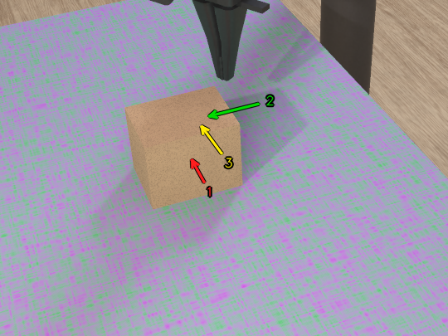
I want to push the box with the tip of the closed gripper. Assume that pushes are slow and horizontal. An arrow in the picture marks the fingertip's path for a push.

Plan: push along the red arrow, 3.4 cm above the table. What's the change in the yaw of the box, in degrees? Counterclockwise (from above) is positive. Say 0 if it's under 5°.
0
